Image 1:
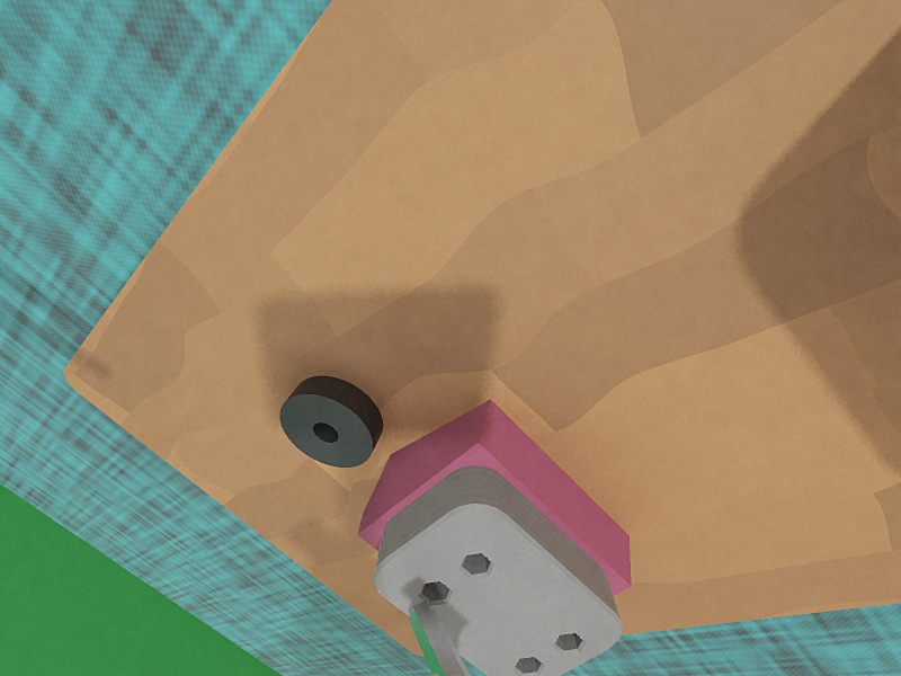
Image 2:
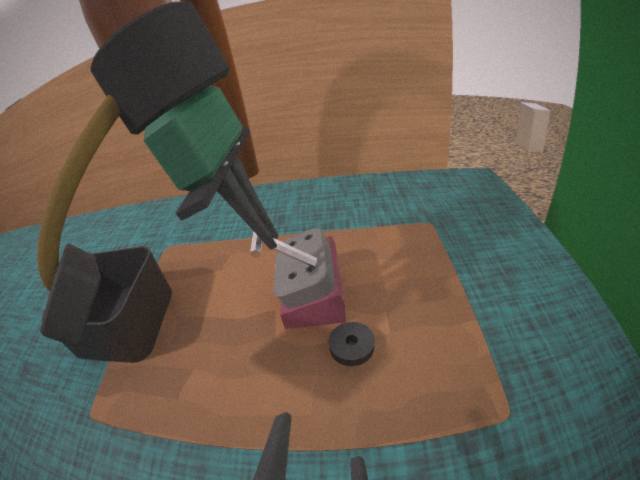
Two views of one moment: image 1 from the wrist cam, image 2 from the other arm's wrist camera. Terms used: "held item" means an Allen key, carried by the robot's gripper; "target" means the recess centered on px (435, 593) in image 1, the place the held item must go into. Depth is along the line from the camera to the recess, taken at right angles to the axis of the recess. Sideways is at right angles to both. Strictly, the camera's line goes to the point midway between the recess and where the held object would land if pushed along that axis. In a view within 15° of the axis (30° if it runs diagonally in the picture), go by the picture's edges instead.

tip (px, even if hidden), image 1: (421, 613)
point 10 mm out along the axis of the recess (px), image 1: (433, 623)
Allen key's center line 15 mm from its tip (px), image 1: (434, 641)
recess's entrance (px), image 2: (310, 268)
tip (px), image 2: (315, 262)
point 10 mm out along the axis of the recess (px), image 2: (304, 260)
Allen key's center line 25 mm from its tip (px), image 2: (289, 251)
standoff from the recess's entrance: 3.3 mm
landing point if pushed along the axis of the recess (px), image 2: (316, 265)
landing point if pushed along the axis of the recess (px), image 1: (422, 604)
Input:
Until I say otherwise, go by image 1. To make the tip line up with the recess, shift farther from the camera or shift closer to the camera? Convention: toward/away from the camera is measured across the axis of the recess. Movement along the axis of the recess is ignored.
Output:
closer
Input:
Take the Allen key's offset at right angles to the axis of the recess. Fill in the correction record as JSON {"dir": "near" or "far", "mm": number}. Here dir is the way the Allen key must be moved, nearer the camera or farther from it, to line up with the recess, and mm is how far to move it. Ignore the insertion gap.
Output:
{"dir": "near", "mm": 4.9}
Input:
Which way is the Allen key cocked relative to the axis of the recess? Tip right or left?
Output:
left
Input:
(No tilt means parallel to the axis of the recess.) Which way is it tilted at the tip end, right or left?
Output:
left
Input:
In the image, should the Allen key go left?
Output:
No
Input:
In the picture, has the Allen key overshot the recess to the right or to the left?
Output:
It has overshot to the left.
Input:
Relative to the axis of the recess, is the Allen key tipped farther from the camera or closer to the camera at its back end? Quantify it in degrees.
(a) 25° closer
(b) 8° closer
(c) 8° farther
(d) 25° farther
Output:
a
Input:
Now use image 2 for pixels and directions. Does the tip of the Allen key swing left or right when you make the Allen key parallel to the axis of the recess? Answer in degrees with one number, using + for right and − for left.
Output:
-29
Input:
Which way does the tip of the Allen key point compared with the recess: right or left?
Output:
Right
